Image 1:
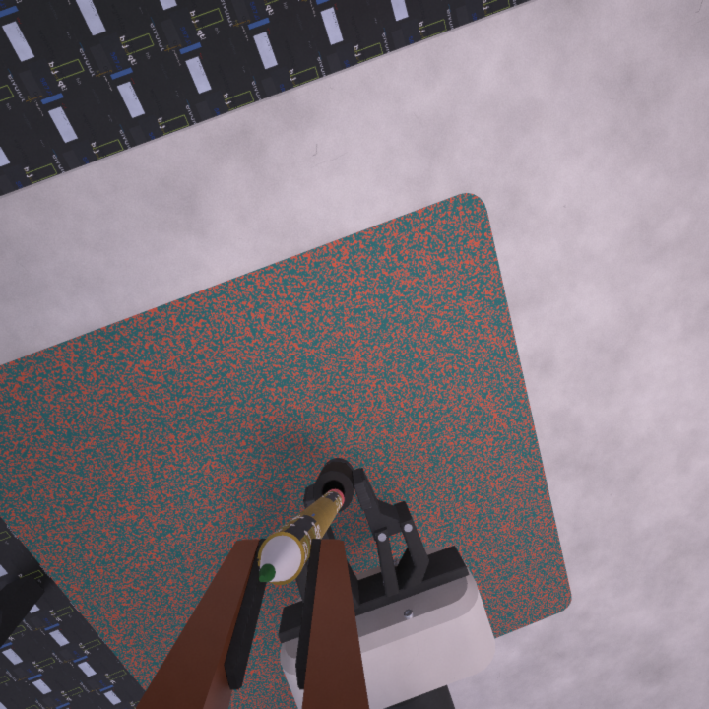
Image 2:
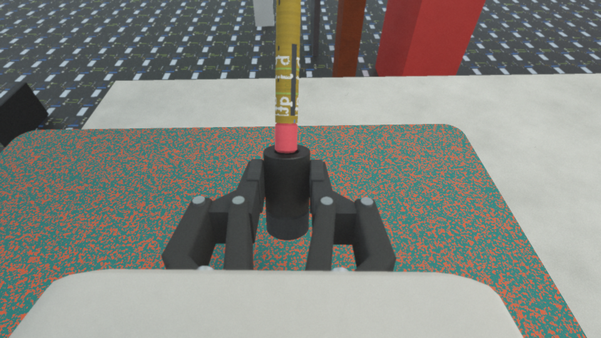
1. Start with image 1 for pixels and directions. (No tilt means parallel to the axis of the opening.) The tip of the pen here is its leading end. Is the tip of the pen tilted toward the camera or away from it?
away

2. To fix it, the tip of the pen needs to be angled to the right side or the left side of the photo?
It needs to be angled to the left side.

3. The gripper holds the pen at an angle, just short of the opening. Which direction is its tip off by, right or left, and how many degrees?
Right, 4 degrees

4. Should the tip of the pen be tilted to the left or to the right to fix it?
The tip should be tilted to the left.

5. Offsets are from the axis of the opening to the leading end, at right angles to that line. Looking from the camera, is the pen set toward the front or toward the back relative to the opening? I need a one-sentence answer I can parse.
It is set toward the back.

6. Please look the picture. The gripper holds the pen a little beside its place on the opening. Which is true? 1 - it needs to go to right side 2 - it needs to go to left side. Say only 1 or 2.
2
